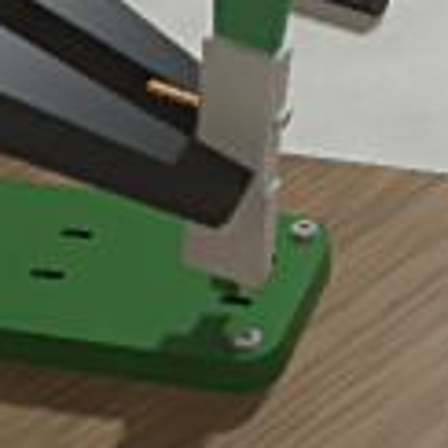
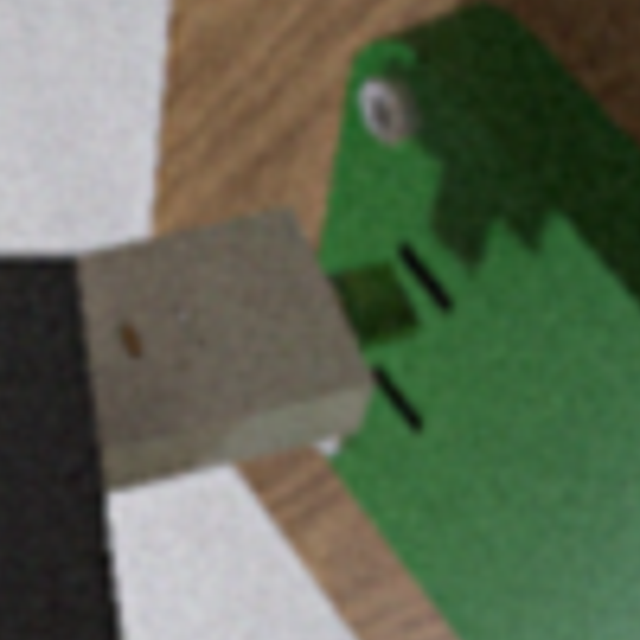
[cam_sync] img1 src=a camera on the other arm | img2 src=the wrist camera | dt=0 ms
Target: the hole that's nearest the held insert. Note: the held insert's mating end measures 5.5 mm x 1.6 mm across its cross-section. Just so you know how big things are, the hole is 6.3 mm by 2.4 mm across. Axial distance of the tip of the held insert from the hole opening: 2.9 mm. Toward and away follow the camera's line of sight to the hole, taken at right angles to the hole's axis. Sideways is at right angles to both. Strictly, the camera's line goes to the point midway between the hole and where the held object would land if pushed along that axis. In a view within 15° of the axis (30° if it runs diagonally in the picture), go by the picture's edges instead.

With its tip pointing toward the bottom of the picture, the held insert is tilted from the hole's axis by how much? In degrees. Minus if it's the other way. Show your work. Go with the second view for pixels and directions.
Tip at (404, 297)
10 mm back along its center line: (263, 332)
If it were straight, that would be at (274, 355)
The difference has a component of 25.5 px toward the top of the picture
At about 15.58 px/mm, that's 25.5 / 15.58 = 1.6 mm
Its back end leans asin(1.6 / 10) = 9° that way, so its tip points toward the bottom of the picture
So: 9
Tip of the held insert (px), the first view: (224, 290)
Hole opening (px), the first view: (235, 300)
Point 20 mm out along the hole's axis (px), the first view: (226, 208)
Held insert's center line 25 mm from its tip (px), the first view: (234, 180)
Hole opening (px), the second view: (425, 278)
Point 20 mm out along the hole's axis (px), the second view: (165, 392)
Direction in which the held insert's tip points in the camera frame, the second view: [0.95, -0.16, 0.26]
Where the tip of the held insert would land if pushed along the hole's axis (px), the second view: (439, 281)
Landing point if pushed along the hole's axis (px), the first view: (226, 303)
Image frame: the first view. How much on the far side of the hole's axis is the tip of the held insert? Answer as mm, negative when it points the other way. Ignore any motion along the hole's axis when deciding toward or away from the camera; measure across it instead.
-0.6
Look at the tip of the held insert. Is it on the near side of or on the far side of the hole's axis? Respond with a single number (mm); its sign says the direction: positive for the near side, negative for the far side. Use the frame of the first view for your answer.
0.6
